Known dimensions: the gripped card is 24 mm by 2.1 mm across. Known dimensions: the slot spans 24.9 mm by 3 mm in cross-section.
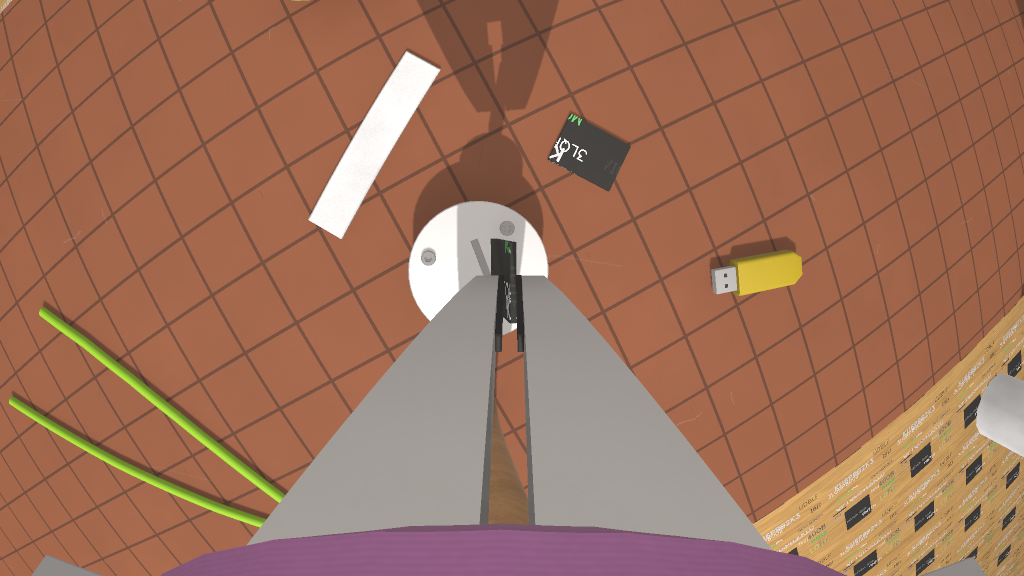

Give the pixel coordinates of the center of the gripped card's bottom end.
(493, 272)

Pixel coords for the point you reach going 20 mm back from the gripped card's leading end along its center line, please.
(505, 278)

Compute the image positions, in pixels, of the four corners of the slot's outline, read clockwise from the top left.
(470, 241), (477, 238), (498, 294), (491, 297)

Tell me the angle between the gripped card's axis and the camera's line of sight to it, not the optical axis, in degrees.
12

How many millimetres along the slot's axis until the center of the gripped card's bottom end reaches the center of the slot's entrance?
Hard to tell from nearly end-on: roughly 18 to 41 mm. A look from the side would settle it.

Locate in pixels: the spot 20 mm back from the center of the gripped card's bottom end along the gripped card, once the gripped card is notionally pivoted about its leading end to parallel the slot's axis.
(498, 281)

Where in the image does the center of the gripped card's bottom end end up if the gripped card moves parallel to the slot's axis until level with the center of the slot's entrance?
(488, 261)

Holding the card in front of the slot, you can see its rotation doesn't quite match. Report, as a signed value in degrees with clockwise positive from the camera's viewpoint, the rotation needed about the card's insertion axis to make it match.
-20 degrees

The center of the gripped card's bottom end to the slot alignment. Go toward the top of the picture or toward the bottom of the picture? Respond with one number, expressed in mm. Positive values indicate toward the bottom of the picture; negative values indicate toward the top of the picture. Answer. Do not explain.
2.6

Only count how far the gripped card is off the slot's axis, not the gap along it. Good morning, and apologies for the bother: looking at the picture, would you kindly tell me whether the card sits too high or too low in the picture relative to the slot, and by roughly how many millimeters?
Too high, by 2.6 mm

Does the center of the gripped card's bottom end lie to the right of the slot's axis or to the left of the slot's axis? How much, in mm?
1.8 mm right

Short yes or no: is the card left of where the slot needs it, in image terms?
No

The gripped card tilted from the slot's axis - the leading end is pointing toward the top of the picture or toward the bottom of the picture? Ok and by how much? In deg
2° down

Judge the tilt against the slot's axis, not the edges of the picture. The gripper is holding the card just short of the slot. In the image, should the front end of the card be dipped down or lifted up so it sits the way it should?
up
